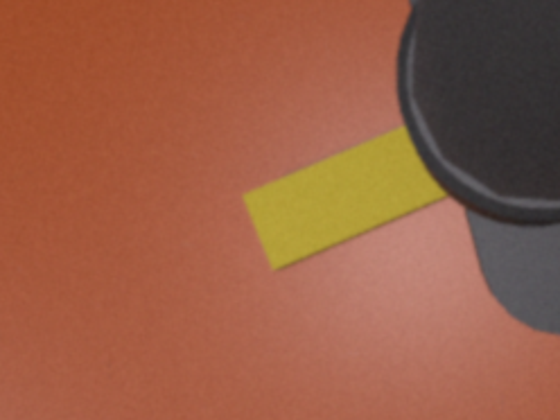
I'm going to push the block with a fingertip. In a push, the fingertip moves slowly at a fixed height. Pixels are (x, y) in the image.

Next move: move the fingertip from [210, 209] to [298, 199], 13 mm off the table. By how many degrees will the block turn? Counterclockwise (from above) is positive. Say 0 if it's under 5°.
0
